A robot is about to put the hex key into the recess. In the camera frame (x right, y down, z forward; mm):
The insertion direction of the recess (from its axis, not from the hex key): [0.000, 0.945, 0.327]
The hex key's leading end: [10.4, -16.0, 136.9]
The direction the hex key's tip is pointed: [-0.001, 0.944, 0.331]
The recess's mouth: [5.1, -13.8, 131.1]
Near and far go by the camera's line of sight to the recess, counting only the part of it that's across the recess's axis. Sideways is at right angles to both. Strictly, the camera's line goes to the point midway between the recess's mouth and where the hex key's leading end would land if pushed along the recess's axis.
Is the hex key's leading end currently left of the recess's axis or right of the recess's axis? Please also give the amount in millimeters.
Right, 5 mm
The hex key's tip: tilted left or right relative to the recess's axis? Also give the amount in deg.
0°
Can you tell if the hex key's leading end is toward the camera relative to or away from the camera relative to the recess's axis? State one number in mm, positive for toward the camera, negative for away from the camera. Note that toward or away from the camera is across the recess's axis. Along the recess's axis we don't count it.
-6
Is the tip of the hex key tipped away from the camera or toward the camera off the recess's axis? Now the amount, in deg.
0°
